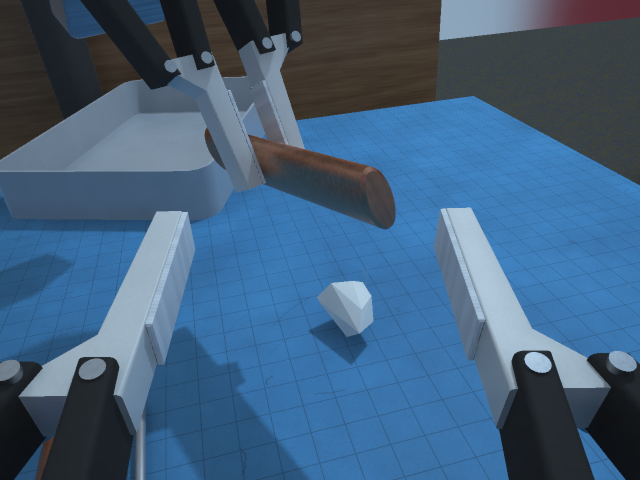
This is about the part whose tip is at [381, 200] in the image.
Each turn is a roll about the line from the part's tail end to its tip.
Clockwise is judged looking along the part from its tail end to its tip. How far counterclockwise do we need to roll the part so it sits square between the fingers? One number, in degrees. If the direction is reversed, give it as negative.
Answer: 21

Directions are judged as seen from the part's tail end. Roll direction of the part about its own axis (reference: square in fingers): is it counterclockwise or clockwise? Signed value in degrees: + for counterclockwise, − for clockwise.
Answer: -21

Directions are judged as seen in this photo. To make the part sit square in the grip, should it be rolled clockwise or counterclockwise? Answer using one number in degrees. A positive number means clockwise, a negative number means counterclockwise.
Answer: 21

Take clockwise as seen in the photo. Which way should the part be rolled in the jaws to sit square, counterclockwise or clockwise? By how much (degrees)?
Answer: 21 degrees clockwise
